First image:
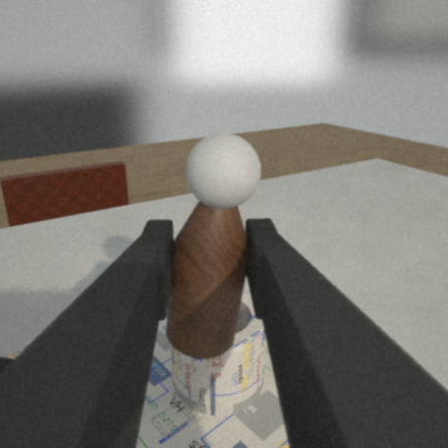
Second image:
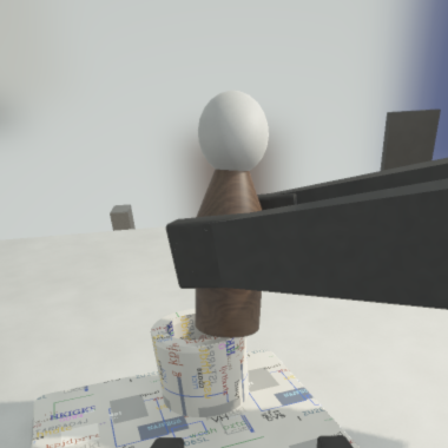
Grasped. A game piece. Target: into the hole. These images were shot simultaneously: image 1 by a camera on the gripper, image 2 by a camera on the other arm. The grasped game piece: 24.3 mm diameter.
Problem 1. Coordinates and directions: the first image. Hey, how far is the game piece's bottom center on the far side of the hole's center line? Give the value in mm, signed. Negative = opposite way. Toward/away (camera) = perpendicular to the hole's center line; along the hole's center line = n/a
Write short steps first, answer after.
The first image: bottom at (200, 333), hole at (217, 314)
The second image: bottom at (227, 327), hole at (198, 325)
Let g be the gap along the axis, d the offset away from the first image's camera, and s the offset to the right in the first image
s ≈ -6.7 mm
In the first image it looks -6.6 mm out along the axis: 0.8 g + 0.6 d + 0.02 s = -6.6
In the second image it looks 11.0 mm across the axis (right is positive): -0.88 d + 0.48 s = 11.0
Solving: g = 4.0 mm, d = -16.2 mm
=> -16.2
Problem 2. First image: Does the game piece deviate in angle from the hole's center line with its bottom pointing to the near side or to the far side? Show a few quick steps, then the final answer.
If it were straight, the game piece would be seen about 51° from end-on
It's seen about 47° from end-on
Its upper end leans 51 - 47 = 4° to the near side, so its bottom points to the far side
=> Far side
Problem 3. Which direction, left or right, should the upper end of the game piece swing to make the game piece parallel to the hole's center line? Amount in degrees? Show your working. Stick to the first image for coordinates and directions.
Bottom at (200, 333)
50 mm back along its center line: (218, 206)
If it were straight, that would be at (197, 201)
The difference has a component of 20.3 px right
At about 3.28 px/mm, that's 20.3 / 3.28 = 6.2 mm
Its upper end leans asin(6.2 / 50) = 7° that way, so its bottom points left
=> Left, 7 degrees
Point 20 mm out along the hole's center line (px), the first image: (217, 270)
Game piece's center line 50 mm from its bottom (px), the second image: (232, 176)
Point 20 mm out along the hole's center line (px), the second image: (192, 276)
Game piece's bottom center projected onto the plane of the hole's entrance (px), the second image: (228, 336)
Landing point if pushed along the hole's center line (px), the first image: (200, 342)
